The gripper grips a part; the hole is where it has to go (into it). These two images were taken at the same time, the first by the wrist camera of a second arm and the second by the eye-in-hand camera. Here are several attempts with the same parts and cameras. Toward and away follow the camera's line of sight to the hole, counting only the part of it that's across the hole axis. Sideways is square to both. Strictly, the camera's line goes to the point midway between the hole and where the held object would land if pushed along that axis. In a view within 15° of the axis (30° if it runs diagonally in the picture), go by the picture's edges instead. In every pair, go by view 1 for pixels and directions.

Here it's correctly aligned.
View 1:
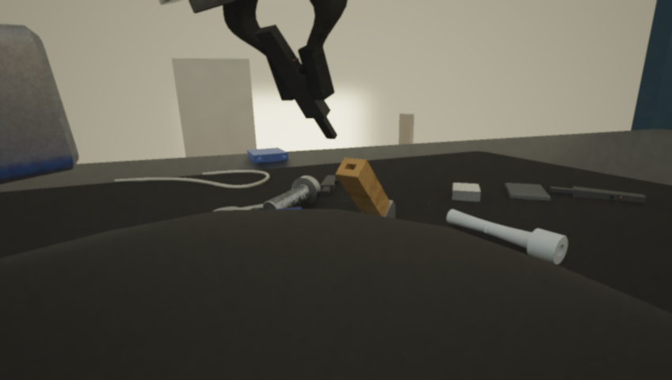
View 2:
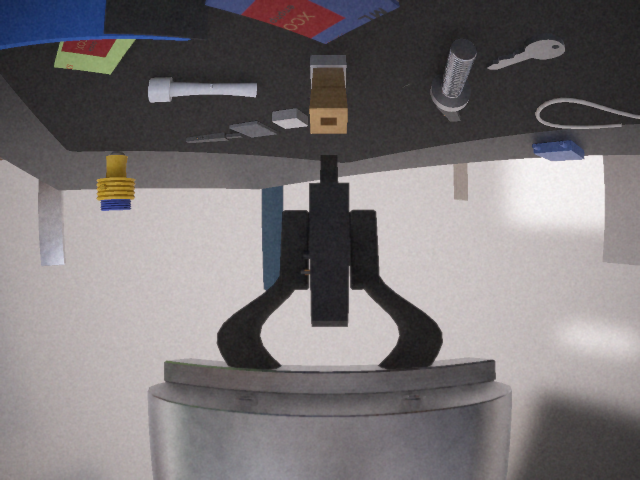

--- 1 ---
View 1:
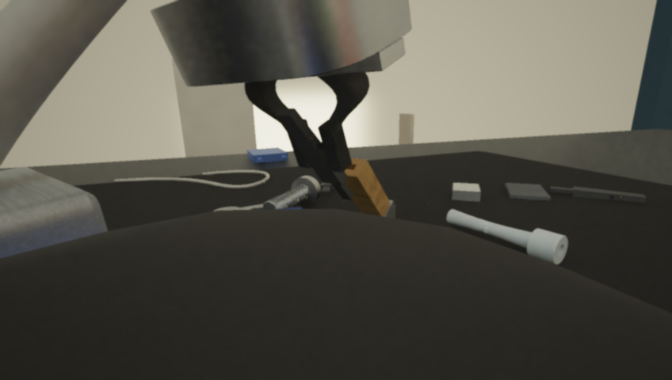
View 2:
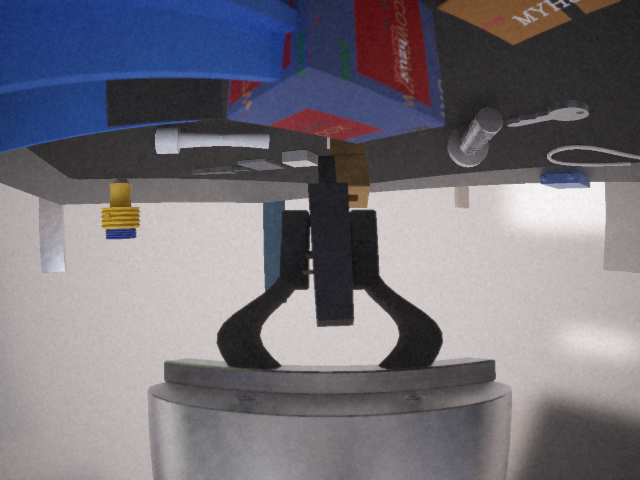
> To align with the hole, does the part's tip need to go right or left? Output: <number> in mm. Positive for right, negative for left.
10.0
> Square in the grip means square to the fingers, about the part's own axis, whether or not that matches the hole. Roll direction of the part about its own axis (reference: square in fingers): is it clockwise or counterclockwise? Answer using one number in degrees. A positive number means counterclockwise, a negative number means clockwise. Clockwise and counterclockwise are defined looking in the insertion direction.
0
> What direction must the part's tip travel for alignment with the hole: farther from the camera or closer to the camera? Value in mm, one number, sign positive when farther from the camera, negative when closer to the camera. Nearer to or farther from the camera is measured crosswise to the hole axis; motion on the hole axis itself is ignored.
19.6
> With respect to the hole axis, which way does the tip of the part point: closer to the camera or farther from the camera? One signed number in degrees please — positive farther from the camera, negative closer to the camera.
-2
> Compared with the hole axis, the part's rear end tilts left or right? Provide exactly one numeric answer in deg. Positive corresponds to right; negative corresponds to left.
-1
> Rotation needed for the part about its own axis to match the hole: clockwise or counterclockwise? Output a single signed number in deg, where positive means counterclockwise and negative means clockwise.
0
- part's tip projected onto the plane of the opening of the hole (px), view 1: [349, 198]

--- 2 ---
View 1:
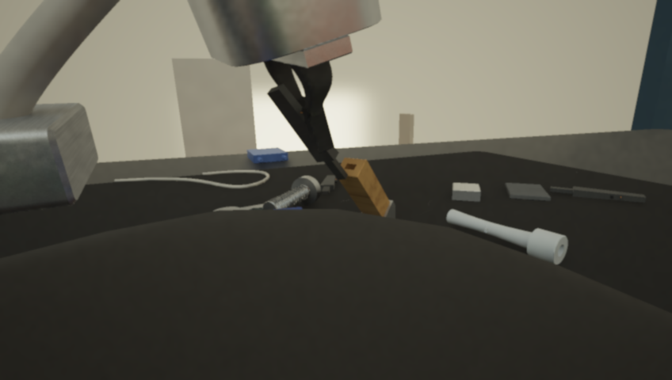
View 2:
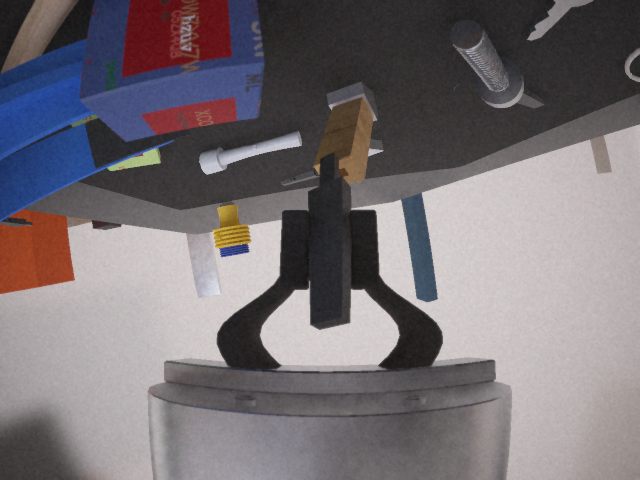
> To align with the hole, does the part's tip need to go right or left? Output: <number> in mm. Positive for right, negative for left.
6.7
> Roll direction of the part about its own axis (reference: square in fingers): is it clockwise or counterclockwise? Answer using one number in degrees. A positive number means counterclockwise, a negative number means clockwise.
31
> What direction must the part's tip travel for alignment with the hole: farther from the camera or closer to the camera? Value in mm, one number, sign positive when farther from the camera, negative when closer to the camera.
4.9
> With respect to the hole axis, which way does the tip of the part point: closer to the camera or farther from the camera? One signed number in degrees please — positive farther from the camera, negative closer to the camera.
-10
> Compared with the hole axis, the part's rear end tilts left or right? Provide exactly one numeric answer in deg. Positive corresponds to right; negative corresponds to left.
-3
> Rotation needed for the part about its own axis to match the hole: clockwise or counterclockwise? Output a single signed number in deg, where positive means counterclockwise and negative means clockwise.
-4
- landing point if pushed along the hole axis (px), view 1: [343, 178]

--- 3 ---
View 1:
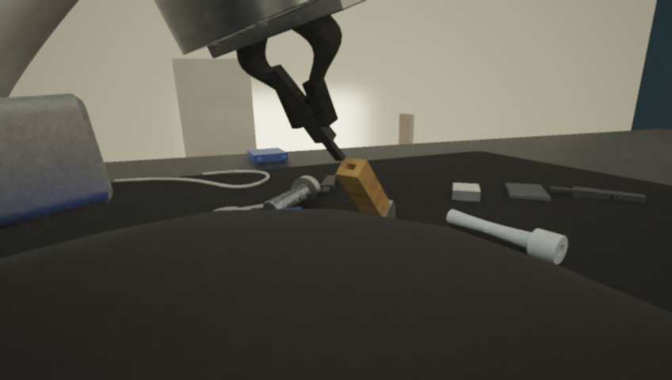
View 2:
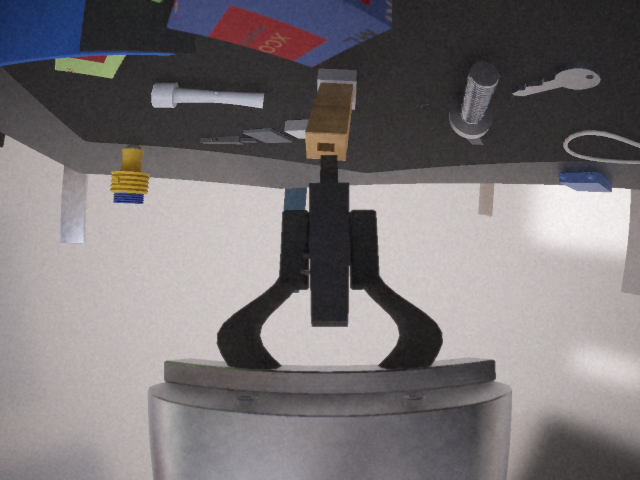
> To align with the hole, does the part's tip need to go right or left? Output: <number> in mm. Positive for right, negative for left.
2.3
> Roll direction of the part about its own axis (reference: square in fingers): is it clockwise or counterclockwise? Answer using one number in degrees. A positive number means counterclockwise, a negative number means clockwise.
0
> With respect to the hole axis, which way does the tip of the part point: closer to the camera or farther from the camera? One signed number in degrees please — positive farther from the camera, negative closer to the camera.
-5
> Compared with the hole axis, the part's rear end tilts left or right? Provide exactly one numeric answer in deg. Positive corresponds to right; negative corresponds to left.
-4
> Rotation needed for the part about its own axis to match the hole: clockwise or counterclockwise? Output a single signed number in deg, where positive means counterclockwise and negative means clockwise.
0
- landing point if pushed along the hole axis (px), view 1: [346, 168]

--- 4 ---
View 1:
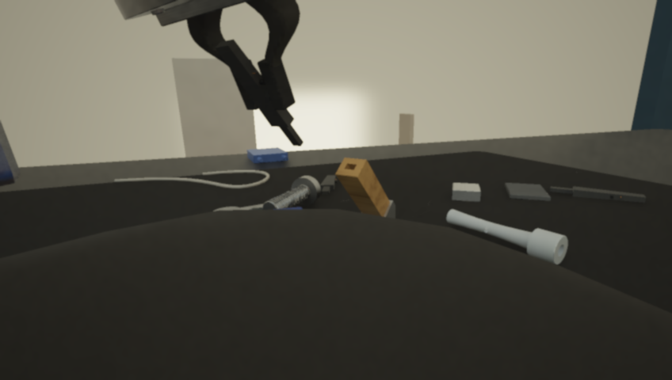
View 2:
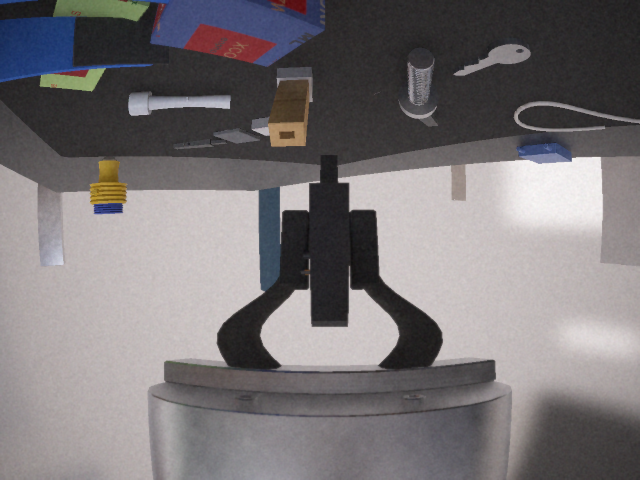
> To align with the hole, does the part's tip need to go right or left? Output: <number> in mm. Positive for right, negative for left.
16.6
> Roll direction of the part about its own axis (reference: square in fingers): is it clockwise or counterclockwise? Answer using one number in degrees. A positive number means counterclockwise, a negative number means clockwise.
0
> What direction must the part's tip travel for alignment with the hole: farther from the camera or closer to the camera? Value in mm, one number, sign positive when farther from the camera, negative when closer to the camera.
-9.9
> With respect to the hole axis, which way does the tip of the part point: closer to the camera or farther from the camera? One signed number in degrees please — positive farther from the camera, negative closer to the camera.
0
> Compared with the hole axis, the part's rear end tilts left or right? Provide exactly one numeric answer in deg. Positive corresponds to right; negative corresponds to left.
0
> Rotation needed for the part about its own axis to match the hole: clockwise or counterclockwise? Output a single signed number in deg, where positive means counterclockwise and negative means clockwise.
0
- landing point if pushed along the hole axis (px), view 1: [320, 173]

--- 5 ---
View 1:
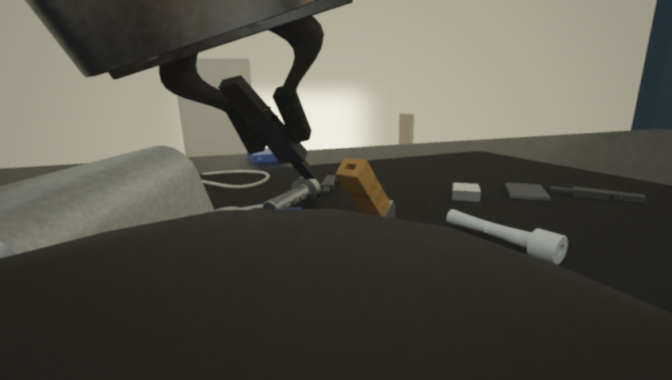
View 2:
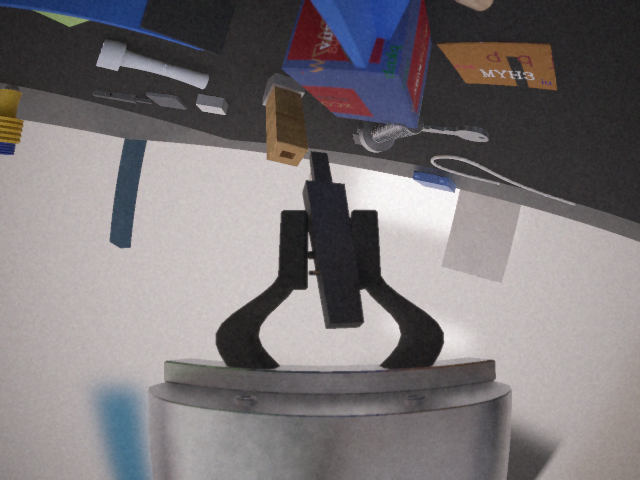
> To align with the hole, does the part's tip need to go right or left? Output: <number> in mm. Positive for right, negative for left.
19.9
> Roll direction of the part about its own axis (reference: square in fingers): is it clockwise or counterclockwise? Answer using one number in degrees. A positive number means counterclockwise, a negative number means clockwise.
-15
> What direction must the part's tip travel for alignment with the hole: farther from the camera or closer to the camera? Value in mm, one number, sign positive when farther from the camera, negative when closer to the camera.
15.5
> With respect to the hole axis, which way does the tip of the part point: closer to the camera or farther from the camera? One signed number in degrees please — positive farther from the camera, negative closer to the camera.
4
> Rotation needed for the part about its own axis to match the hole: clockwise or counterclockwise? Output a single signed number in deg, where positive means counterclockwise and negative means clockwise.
-13
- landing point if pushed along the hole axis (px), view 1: [331, 203]
